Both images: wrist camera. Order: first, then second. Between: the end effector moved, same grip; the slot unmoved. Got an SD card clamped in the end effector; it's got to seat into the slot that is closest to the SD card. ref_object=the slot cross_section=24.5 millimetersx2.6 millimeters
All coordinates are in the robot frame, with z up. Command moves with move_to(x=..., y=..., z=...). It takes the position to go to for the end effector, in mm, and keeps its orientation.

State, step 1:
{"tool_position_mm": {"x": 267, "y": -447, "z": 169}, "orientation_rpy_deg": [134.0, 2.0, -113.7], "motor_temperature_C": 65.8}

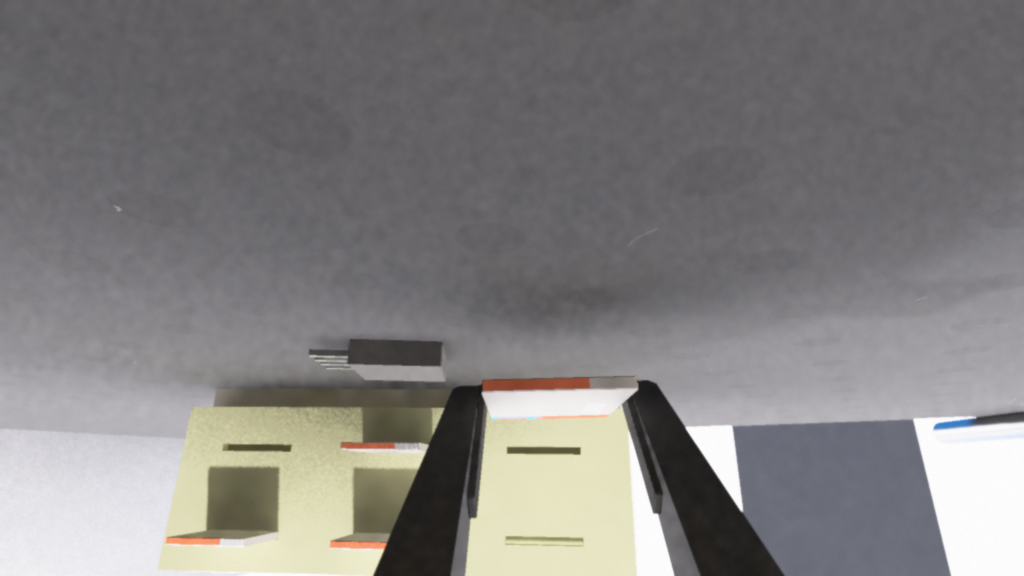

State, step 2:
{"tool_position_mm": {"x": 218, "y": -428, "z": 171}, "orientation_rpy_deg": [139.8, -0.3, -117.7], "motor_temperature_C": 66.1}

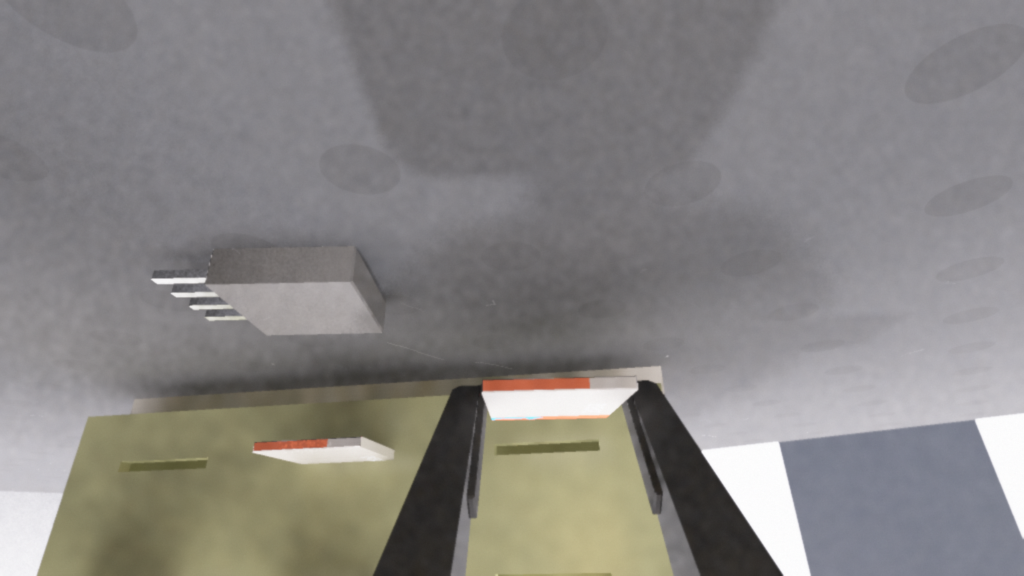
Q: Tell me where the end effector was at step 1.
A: {"x": 267, "y": -447, "z": 169}
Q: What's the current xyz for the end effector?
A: {"x": 218, "y": -428, "z": 171}
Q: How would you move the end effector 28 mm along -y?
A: move_to(x=218, y=-456, z=171)
